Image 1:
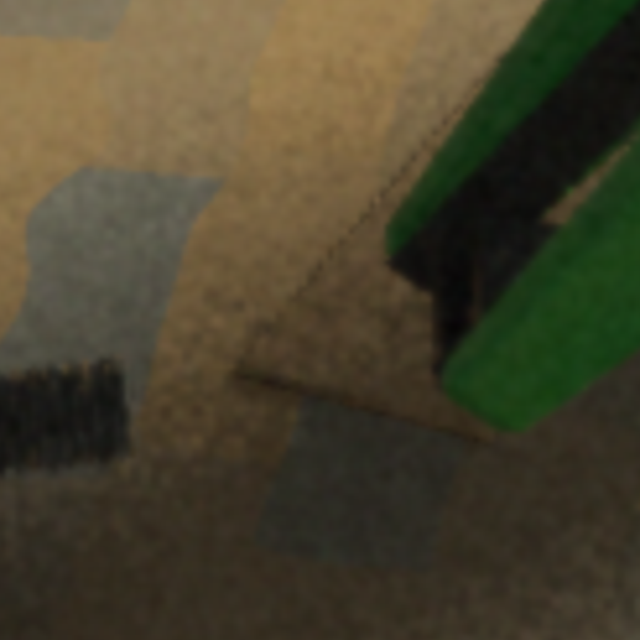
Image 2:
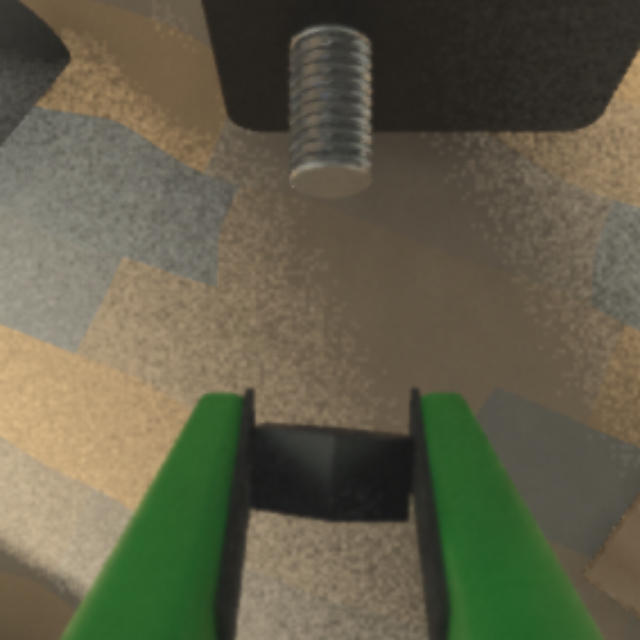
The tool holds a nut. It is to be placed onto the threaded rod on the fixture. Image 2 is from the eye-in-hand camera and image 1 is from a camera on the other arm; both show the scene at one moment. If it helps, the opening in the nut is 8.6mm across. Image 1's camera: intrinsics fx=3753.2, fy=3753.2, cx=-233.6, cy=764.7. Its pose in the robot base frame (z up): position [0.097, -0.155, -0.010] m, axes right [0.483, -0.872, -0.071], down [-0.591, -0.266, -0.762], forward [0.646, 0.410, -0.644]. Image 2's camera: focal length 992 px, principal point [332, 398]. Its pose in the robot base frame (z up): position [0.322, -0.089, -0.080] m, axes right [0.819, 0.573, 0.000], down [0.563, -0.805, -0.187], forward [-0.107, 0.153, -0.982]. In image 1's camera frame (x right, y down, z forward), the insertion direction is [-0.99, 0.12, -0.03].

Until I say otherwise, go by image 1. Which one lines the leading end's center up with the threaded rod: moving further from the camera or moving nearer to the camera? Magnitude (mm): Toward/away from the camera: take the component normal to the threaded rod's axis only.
further, 2.7 mm
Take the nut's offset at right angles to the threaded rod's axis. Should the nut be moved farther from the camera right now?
Yes
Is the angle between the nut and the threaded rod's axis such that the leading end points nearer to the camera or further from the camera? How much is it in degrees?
nearer, 2 degrees
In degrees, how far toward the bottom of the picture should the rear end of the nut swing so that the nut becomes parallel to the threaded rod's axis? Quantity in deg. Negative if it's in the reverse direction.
-12
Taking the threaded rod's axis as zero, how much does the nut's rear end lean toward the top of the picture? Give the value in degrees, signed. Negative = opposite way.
-12
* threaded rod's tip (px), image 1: [127, 408]
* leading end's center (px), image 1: [456, 305]
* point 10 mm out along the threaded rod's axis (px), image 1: [264, 392]
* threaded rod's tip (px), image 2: [330, 182]
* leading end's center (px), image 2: [335, 429]
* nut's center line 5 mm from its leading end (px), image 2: [330, 489]
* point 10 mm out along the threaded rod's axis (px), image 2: [330, 286]
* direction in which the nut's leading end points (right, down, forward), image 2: [0.08, -1.00, 0.00]
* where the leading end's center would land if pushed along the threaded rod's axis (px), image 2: [335, 158]
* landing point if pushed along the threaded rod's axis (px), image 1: [126, 344]
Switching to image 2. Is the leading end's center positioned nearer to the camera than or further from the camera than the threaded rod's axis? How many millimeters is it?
nearer, 5.3 mm
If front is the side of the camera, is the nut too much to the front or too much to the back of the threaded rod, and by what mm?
Too much to the front, 5.3 mm.
